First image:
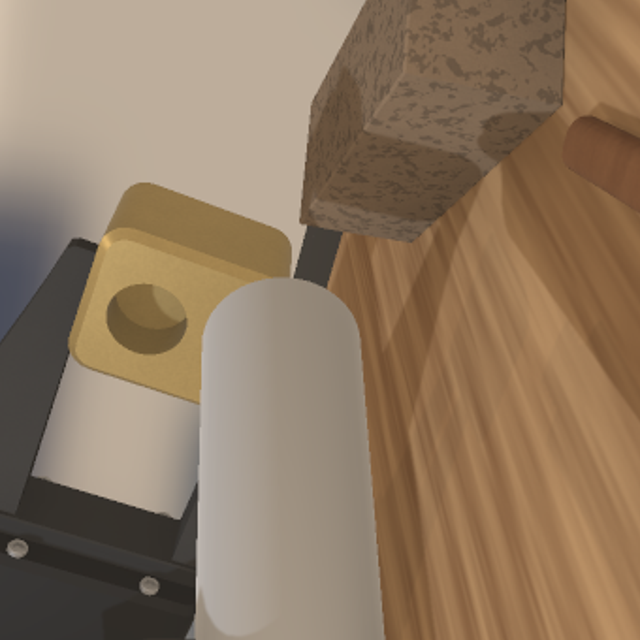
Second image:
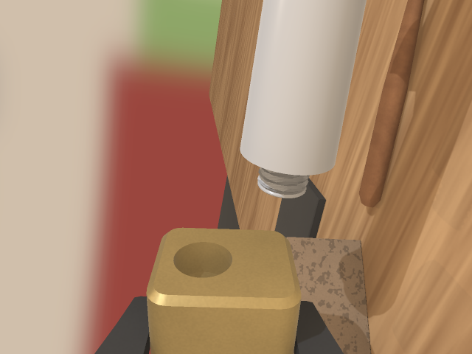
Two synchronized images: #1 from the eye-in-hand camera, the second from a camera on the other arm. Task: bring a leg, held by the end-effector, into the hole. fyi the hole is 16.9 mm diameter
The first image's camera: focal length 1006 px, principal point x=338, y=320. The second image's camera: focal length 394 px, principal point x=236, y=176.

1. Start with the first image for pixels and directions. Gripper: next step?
Swing the leg's rear end 3.2° left and 2.3° closer to the camera, pivoting on its leading end. Move the leg 25.9 mm left and 15.0 mm farther from the camera. Then slide it straight in.

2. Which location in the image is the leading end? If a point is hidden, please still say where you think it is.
x=280, y=315

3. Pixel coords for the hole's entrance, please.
x=146, y=319

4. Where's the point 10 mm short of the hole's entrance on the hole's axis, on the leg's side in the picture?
x=139, y=343

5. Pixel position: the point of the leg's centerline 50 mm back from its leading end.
x=285, y=485

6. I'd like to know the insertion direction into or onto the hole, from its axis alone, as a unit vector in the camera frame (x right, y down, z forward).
[-0.02, -0.47, 0.88]

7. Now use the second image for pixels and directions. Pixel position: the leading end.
x=281, y=186

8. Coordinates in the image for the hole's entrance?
x=203, y=258

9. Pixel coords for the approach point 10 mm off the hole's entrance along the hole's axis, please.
x=203, y=229

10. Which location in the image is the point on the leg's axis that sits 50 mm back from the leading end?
x=311, y=17

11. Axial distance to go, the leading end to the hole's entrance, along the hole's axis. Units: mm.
14.6 mm

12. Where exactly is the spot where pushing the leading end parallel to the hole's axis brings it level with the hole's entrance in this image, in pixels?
x=277, y=226

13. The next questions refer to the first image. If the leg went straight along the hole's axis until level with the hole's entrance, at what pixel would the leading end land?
x=283, y=281
